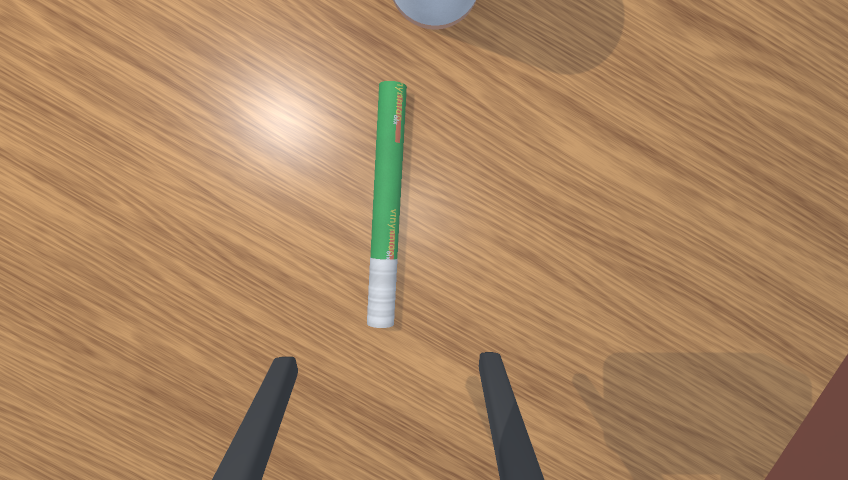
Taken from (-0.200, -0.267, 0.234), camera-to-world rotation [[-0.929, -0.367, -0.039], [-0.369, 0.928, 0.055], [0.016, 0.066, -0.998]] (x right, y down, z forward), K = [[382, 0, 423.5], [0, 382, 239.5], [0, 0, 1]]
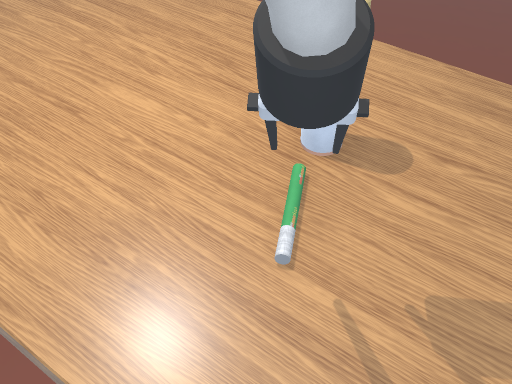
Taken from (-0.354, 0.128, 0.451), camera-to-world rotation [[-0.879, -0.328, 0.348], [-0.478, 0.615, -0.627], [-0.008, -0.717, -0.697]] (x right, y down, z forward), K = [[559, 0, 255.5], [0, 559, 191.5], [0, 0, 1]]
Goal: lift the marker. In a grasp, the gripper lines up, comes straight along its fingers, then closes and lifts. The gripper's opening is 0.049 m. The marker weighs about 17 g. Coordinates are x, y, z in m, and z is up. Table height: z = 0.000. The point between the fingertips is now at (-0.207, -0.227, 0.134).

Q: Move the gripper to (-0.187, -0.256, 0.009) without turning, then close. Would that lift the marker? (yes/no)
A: yes

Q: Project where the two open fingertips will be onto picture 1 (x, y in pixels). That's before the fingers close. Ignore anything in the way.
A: (348, 223) and (431, 222)

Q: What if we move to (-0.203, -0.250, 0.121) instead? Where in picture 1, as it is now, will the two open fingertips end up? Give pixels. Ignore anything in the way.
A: (324, 274) and (489, 271)

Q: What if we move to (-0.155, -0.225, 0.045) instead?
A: (252, 261) and (351, 259)

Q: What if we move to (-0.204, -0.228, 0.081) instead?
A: (331, 307) and (452, 305)

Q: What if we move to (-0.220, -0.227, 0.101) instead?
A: (360, 341) and (497, 338)

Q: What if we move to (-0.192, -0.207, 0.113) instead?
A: (250, 379) and (401, 376)

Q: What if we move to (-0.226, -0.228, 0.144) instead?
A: (359, 406) and (560, 401)

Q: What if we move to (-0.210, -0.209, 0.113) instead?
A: (305, 393) and (456, 390)

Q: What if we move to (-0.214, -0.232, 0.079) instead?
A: (359, 307) and (478, 305)
